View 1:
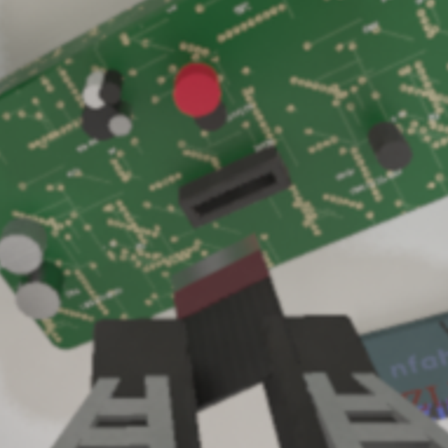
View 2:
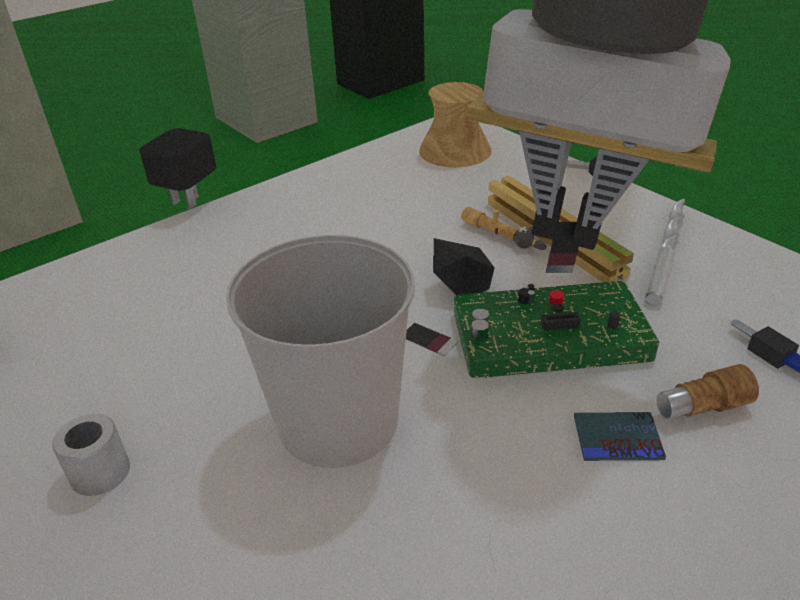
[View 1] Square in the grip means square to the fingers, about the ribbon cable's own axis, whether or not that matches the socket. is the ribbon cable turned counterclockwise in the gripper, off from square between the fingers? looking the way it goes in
yes
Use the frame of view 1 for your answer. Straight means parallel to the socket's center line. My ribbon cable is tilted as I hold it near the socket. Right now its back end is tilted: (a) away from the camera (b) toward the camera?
b
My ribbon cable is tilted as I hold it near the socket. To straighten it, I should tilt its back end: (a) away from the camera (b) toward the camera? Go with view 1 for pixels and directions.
a
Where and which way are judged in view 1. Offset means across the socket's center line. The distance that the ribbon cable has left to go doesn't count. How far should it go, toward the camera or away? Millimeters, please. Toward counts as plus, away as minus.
-3.6 mm
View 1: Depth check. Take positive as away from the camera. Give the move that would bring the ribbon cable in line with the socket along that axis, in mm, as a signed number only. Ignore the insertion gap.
+3.6
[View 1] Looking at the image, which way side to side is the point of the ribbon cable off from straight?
Left
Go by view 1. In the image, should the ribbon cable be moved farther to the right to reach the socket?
Yes
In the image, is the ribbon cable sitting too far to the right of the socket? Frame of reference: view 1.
No
